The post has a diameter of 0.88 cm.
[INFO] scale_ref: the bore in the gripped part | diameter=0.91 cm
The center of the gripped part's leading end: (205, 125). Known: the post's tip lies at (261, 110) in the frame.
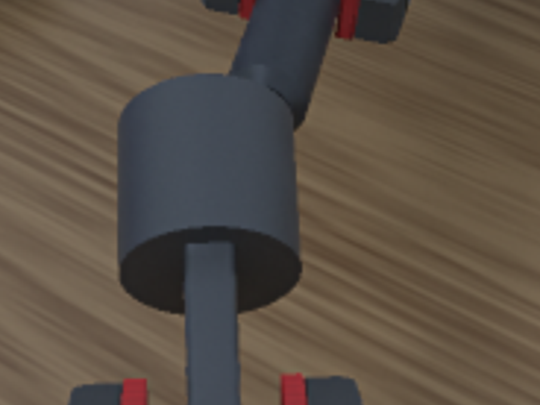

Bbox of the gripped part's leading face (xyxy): [117, 71, 292, 173]
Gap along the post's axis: 4 mm
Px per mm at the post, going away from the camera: 8.1
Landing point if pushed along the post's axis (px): (215, 98)
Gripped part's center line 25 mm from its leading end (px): (212, 354)
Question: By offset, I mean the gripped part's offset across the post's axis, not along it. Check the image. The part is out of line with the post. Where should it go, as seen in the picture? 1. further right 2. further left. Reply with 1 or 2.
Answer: 1
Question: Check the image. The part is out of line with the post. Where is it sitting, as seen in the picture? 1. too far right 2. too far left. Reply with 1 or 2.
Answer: 2
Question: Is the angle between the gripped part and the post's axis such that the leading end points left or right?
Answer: Left
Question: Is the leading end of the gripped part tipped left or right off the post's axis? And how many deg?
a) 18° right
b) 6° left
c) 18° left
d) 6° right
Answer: c
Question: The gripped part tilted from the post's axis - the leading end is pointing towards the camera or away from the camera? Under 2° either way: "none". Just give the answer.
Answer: Towards
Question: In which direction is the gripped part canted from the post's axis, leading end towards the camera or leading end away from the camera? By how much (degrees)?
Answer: Towards, 14°
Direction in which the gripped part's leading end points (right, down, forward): [-0.03, -0.92, 0.40]
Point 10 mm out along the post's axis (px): (239, 173)
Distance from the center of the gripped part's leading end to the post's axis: 5 mm
